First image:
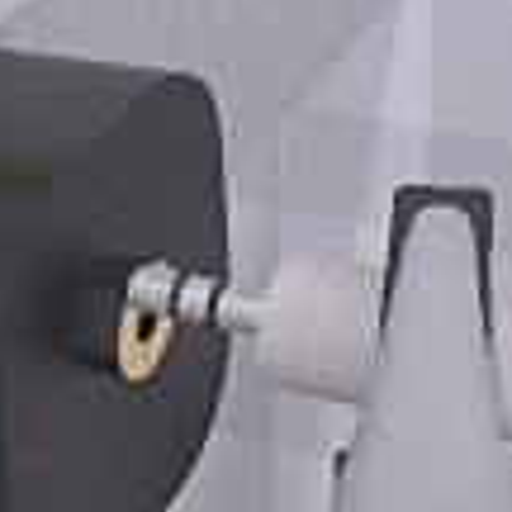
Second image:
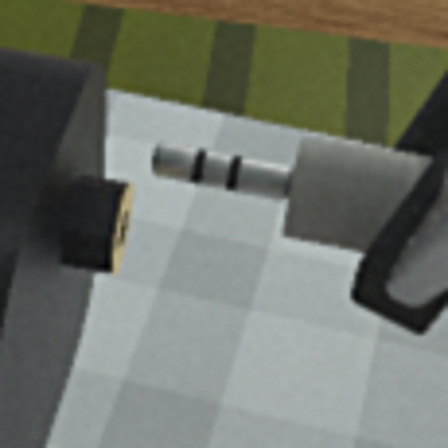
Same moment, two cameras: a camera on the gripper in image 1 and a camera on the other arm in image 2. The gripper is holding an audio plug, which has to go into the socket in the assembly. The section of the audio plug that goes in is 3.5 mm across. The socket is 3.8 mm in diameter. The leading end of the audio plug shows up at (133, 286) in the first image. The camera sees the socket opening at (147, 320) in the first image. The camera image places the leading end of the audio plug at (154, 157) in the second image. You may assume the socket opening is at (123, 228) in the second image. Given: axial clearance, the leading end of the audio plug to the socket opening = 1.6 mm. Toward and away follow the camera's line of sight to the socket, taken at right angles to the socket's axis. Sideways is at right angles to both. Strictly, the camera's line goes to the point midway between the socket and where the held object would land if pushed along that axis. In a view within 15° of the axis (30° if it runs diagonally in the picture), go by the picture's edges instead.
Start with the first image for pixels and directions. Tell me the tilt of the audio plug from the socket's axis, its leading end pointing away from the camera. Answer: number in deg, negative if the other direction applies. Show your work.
Leading end at (133, 286)
30 mm back along its center line: (468, 356)
If it were straight, that would be at (468, 343)
The difference has a component of 2.2 px further from the camera
At about 3.58 px/mm, that's 2.2 / 3.58 = 0.6 mm
Its rear end leans asin(0.6 / 30) = 1° that way, so its leading end points nearer to the camera
Answer: -1
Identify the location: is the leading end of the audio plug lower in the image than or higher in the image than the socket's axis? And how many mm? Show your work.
Leading end at (133, 286), socket at (147, 320)
Gap along the axis ≈ 1.6 mm
Pushed straight in, it lands at (117, 283)
Its miss has a component of 31.6 px toward the top of the picture
Scale that way ≈ 12.88 px/mm
Offset = 31.6 / 12.88 = 2.5 mm
Answer: 2.5 mm higher
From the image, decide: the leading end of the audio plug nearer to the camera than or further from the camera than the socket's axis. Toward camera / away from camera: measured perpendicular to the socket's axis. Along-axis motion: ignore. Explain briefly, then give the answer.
The first image: leading end at (133, 286), socket at (147, 320)
The second image: leading end at (154, 157), socket at (123, 228)
Let g be the gap along the axis, d the offset away from the first image's camera, and s the offset downward in the first image
s ≈ -2.5 mm
In the first image it looks -1.8 mm out along the axis: 0.89 g + 0.45 d = -1.8
In the second image it looks -7.4 mm across the axis (down is positive): 1.0 d + 0.09 s = -7.4
Solving: g = 1.6 mm, d = -7.2 mm
Answer: Nearer
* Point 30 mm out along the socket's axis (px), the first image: (469, 378)
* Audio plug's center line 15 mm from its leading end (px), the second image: (302, 187)
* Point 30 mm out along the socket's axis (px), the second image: (428, 283)
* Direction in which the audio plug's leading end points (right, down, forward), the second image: [-0.97, -0.20, 0.13]
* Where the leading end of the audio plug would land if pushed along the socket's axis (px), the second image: (138, 155)
